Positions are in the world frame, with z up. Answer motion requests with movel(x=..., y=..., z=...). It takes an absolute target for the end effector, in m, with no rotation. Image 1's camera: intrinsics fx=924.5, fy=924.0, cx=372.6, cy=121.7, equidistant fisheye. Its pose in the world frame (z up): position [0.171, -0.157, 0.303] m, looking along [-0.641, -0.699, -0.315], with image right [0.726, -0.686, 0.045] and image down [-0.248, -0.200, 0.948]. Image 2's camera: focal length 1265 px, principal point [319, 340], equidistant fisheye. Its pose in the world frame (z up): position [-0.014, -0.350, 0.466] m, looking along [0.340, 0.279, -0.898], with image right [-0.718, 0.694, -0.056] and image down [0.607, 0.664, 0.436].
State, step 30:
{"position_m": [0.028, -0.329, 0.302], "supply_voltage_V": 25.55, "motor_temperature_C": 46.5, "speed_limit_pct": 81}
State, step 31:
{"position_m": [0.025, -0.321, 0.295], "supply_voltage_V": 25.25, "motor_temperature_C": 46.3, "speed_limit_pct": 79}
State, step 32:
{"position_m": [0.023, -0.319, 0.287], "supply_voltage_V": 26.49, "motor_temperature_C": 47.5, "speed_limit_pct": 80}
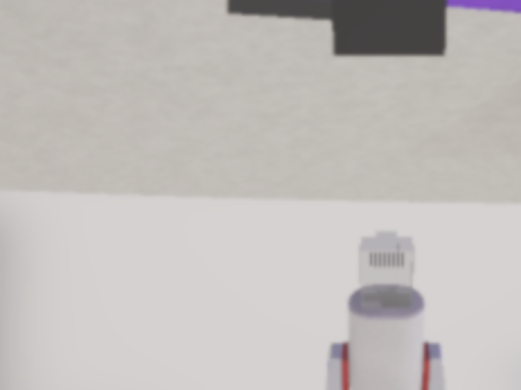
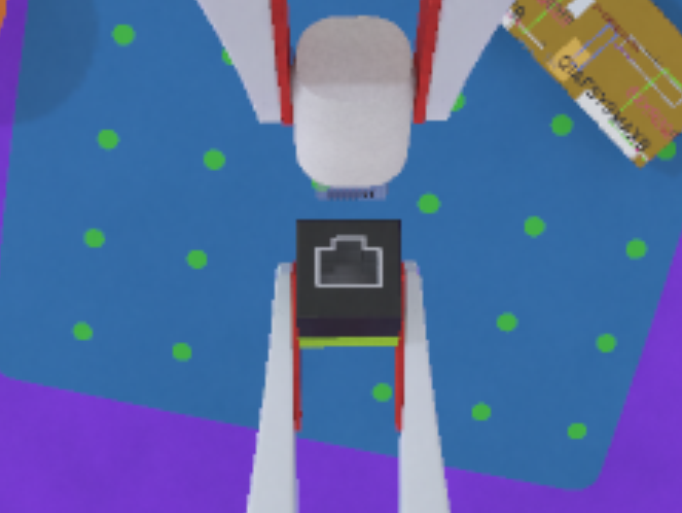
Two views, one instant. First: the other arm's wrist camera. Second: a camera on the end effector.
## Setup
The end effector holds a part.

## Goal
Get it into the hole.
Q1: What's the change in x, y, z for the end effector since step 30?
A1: [-0.005, 0.010, -0.015]
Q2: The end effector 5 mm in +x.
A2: movel(x=0.028, y=-0.319, z=0.287)
